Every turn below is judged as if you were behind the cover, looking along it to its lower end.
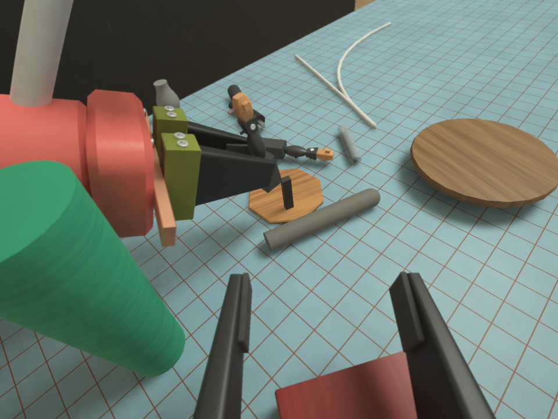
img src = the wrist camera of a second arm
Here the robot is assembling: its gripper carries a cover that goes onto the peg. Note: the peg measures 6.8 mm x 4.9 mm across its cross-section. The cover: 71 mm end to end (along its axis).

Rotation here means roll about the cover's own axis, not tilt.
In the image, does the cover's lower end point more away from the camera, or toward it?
away
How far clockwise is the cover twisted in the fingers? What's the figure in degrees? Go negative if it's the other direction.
-18
